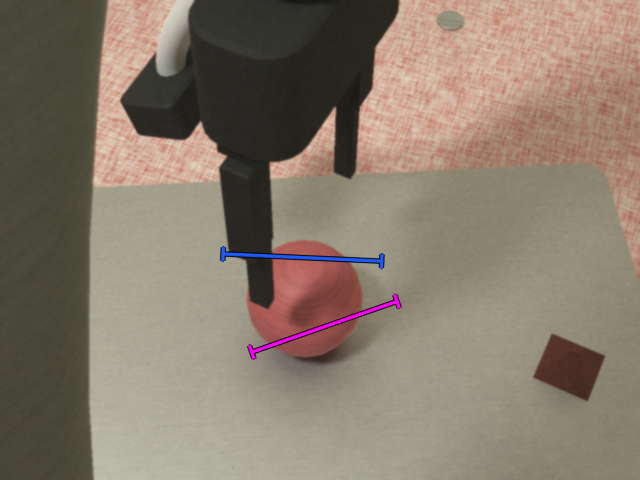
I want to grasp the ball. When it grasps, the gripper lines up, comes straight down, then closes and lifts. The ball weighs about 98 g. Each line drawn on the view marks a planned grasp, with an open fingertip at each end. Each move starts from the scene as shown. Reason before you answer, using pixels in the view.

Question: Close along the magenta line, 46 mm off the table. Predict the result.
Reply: Open fingertips: (251, 352) and (396, 301)
Way in: clear.
The fingers overlap it by 12 mm from their tips.
They meet a corner or a slope.
That's too steep for friction to hold.
Answer: It slips out as the fingers close.

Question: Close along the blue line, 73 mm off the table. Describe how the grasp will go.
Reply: Open fingertips: (223, 253) and (381, 261)
Way in: clear.
Between the pads: nothing. They close 5 mm short of it.
Answer: The fingers miss it, and close on air.
